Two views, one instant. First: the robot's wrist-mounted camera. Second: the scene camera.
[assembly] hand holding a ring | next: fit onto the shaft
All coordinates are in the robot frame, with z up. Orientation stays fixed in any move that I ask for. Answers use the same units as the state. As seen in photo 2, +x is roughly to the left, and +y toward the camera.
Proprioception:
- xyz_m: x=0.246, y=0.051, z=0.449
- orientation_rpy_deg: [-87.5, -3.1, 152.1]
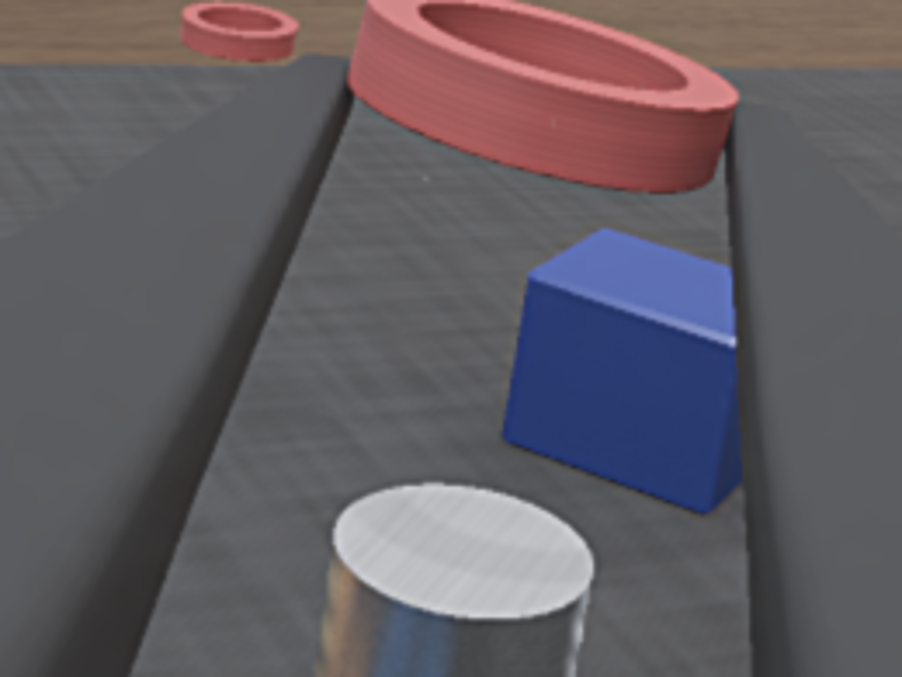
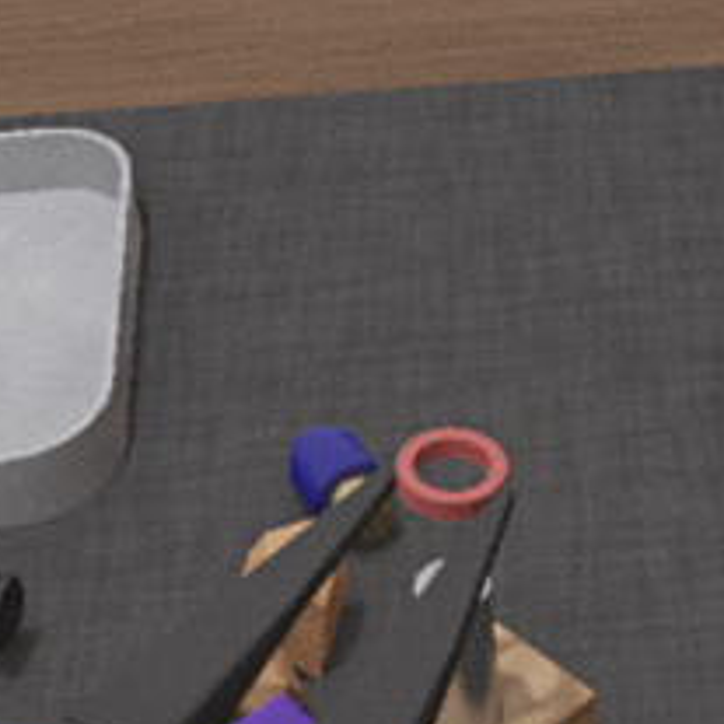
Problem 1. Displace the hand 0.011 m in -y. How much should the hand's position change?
x=0.000, y=-0.011, z=0.000
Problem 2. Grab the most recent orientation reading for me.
[-87.5, -3.1, 152.1]
